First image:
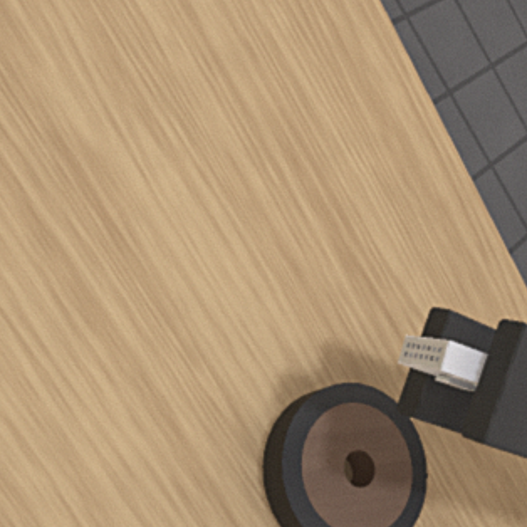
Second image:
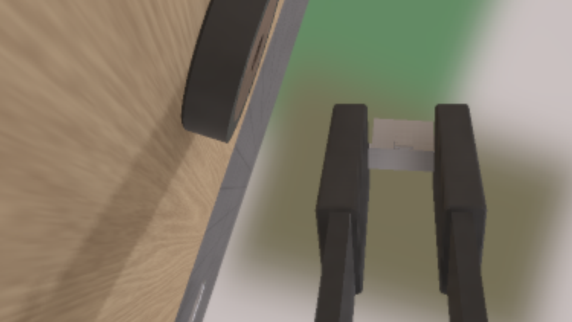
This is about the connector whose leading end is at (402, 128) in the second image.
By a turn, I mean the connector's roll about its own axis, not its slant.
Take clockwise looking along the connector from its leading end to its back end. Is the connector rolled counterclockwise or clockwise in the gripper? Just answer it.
counterclockwise

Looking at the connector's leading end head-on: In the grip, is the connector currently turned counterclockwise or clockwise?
counterclockwise
